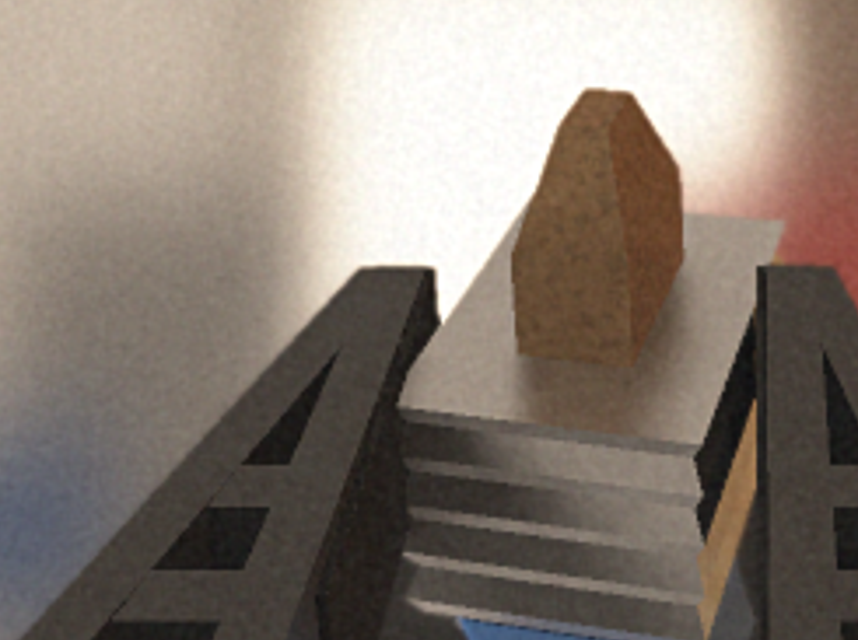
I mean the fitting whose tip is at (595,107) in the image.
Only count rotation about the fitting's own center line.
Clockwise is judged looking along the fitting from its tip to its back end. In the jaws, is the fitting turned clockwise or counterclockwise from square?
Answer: clockwise

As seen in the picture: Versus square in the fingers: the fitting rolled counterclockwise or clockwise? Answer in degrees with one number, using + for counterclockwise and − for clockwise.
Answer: -12

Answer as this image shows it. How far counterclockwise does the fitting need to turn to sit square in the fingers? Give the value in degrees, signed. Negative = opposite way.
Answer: 12

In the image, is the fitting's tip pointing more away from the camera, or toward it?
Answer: toward
